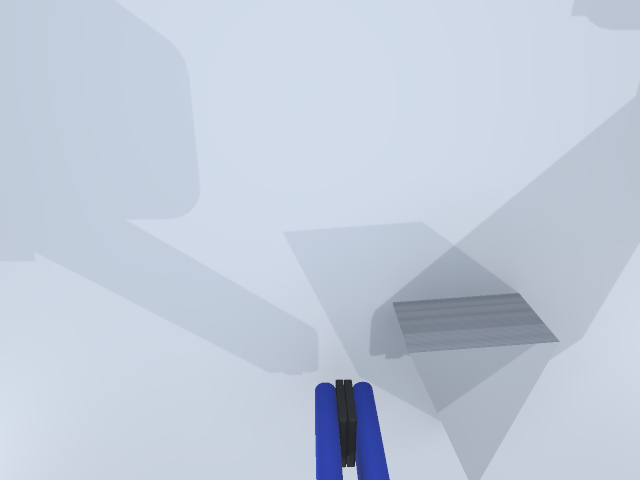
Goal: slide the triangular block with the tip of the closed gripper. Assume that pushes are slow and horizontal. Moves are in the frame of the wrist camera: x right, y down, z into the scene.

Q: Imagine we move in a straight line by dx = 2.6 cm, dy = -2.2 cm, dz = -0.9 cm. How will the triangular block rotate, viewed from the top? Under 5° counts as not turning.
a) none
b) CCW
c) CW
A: c
